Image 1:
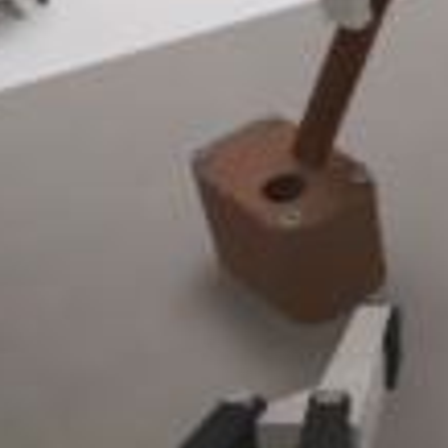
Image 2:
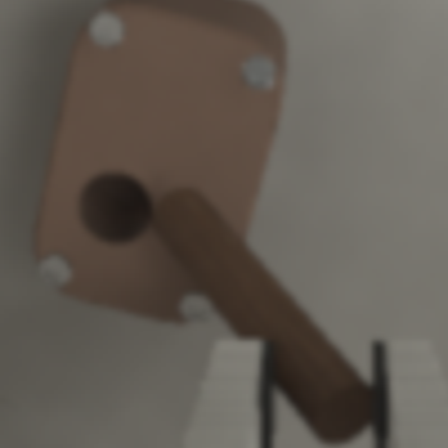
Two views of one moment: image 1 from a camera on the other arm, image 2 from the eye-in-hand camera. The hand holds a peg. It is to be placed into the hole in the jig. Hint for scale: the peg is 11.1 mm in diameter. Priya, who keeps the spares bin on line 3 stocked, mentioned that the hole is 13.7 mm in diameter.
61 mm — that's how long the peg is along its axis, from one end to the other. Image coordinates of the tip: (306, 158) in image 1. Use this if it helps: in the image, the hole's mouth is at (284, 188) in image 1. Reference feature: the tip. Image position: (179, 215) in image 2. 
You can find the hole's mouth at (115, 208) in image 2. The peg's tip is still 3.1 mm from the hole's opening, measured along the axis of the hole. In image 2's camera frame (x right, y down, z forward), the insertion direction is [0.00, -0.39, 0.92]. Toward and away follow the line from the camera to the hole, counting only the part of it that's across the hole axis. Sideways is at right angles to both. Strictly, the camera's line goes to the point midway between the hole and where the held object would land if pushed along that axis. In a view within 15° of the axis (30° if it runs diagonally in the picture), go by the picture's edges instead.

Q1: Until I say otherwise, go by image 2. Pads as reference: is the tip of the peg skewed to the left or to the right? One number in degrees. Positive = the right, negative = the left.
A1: -28
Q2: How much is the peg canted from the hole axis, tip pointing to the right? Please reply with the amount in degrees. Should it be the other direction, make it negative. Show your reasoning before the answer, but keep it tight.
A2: Tip at (179, 215)
50 mm back along its center line: (311, 373)
If it were straight, that would be at (147, 317)
The difference has a component of 177.9 px to the right
At about 6.71 px/mm, that's 177.9 / 6.71 = 26.5 mm
Its rear end leans asin(26.5 / 50) = 32° that way, so its tip points to the left
Answer: -32
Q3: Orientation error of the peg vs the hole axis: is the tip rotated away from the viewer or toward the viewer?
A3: Toward
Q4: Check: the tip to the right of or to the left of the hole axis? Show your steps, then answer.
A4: Tip at (179, 215), hole at (115, 208)
Gap along the axis ≈ 3.1 mm
Pushed straight in, it lands at (181, 210)
Its miss has a component of 62.1 px to the right
Scale that way ≈ 5.59 px/mm
Offset = 62.1 / 5.59 = 11.1 mm
Answer: Right
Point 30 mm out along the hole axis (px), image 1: (265, 101)
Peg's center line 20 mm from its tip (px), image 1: (330, 98)
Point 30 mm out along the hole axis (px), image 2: (89, 262)
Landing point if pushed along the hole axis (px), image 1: (308, 166)
